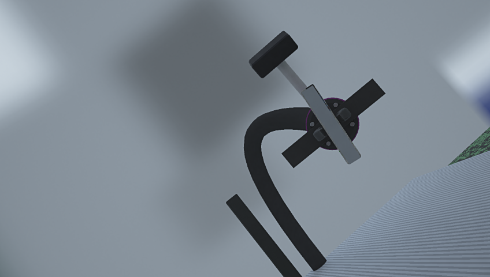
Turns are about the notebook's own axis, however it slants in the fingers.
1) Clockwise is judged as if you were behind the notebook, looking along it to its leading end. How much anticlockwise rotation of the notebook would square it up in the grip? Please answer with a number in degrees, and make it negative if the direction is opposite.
-6.5
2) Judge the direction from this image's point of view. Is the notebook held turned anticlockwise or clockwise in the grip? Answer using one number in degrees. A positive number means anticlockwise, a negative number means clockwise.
-6.5
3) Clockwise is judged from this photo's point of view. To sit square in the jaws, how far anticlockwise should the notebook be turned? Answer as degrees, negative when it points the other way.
+6.5
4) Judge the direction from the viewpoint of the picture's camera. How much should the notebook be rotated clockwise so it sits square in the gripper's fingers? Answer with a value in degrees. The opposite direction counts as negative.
-6.5
